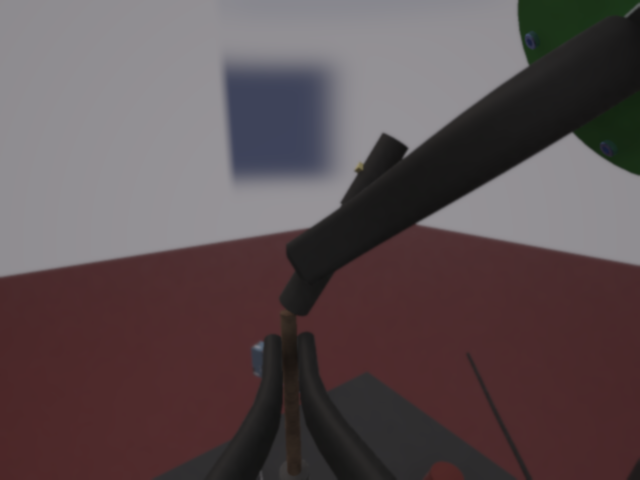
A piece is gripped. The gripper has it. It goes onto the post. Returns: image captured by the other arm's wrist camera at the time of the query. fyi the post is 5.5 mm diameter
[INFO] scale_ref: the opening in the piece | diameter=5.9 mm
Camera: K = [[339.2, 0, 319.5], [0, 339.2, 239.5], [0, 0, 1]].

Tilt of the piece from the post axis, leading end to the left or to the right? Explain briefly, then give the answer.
Leading end at (293, 305)
50 mm back along its center line: (375, 172)
If it were straight, that would be at (287, 149)
The difference has a component of 85.3 px to the right
At about 3.33 px/mm, that's 85.3 / 3.33 = 25.6 mm
Its tail end leans asin(25.6 / 50) = 31° that way, so its leading end points to the left
=> left
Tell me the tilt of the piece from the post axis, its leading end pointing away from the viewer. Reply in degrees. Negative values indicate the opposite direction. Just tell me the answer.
7
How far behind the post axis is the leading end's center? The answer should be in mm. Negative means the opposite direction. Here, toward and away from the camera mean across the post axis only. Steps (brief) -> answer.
Leading end at (293, 305), post at (288, 312)
Gap along the axis ≈ 3.3 mm
Pushed straight on, it lands at (293, 315)
Its miss has a component of 3.0 px toward the viewer
Scale that way ≈ 1.23 px/mm
Offset = 3.0 / 1.23 = 2.4 mm
=> -2.4
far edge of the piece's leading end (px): (293, 298)
